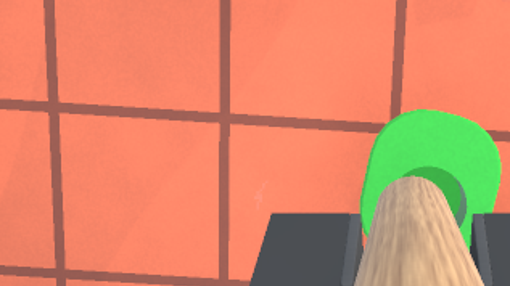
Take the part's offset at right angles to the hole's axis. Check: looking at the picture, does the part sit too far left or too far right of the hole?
Too far left
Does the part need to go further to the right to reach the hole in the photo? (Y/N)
Y
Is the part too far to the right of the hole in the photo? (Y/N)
N
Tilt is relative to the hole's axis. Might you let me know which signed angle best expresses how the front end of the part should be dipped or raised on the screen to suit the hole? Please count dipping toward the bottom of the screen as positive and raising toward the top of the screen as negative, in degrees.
+3°
